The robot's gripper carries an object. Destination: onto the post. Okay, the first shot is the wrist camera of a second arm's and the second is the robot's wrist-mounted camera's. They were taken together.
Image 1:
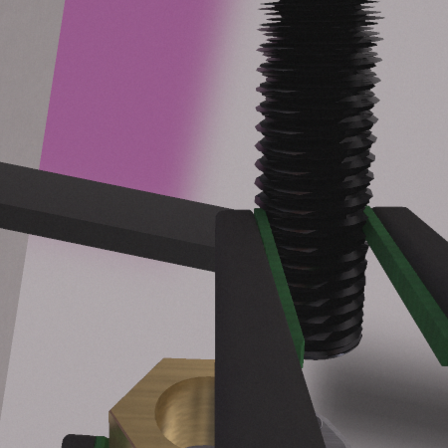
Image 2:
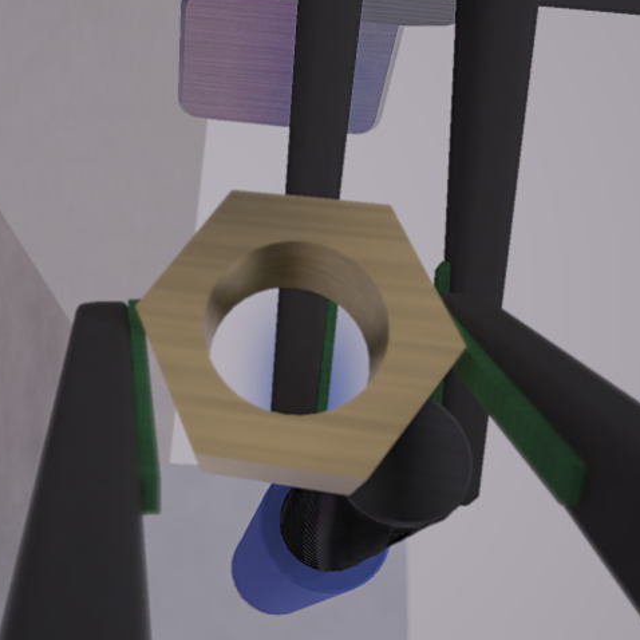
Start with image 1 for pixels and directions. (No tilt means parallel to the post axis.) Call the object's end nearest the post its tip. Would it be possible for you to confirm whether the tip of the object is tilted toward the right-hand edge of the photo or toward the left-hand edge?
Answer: It is tilted toward the right-hand edge.
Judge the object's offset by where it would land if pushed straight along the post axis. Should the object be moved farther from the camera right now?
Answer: Yes
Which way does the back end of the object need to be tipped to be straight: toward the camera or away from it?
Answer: The back end needs to be tipped toward the camera.
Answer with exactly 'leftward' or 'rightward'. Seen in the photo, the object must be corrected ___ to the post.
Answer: rightward
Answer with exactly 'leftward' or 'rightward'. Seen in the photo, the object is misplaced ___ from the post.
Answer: leftward
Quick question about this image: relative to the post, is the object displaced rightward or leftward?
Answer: It's displaced leftward.
